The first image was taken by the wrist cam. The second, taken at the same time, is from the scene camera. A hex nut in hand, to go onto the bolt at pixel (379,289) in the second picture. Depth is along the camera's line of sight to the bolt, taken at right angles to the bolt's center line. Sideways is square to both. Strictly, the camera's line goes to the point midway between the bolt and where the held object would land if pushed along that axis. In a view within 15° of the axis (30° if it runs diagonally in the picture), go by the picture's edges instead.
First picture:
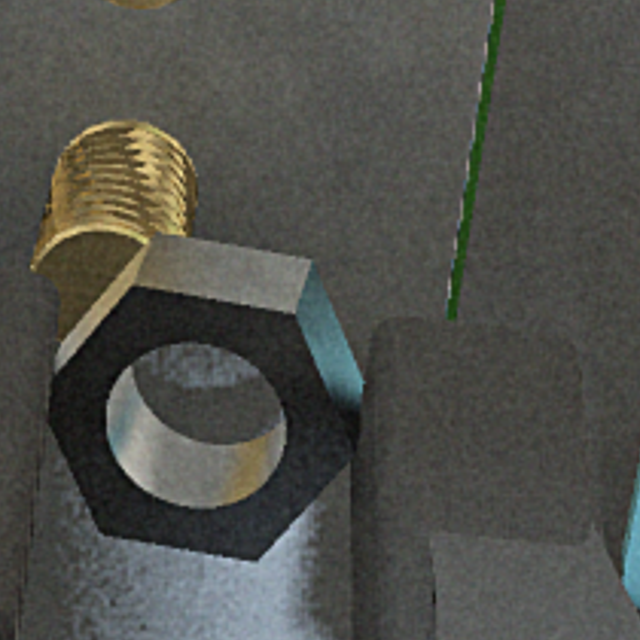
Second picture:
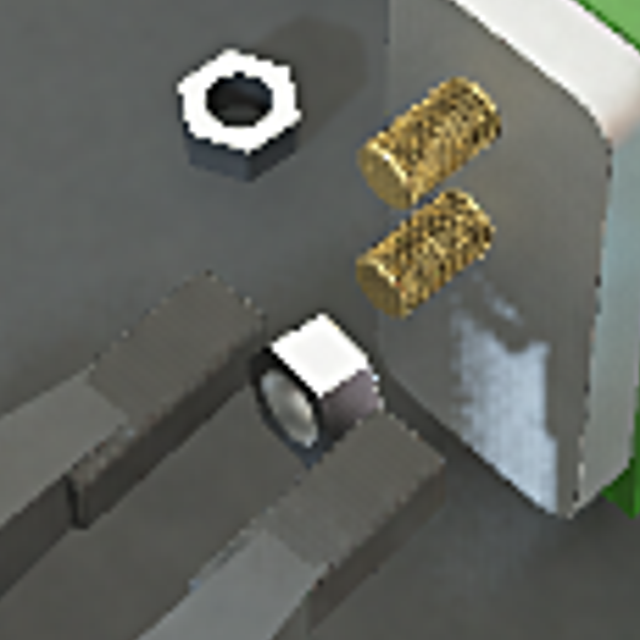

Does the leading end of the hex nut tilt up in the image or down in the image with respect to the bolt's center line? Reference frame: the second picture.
down
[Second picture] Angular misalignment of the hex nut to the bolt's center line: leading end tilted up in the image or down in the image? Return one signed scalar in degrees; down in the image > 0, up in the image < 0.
6
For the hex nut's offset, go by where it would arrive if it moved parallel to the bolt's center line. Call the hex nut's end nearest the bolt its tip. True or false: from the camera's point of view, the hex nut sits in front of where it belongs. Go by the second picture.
True
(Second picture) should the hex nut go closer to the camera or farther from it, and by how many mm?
farther from the camera, 5.4 mm
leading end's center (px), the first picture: (217, 366)
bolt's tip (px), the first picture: (103, 293)
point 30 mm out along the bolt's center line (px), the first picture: (34, 617)
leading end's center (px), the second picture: (342, 375)
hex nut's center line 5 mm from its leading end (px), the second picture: (304, 399)
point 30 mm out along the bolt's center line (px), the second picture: (165, 461)
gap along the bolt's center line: 11.5 mm
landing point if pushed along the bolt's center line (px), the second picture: (423, 309)
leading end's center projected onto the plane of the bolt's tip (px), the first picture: (232, 256)
